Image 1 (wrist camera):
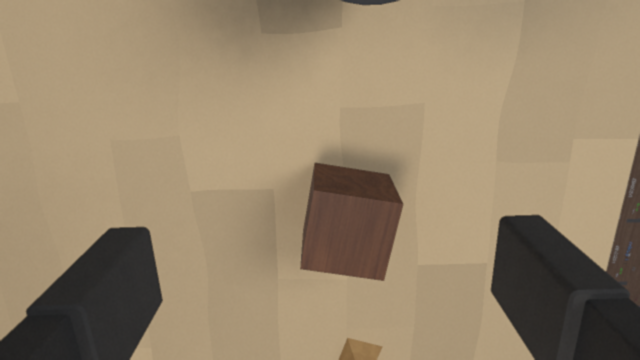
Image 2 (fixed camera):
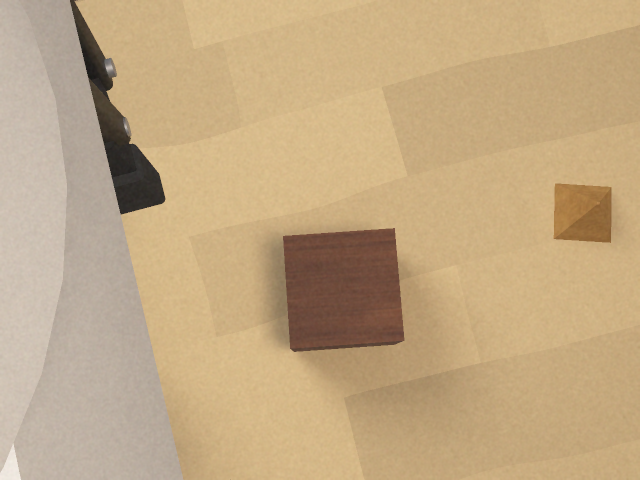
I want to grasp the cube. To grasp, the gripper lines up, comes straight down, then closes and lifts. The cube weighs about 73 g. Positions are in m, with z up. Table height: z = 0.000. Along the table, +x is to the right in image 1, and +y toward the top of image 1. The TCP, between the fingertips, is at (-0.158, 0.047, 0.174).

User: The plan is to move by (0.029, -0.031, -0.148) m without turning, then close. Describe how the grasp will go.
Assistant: It slips out as the fingers close.
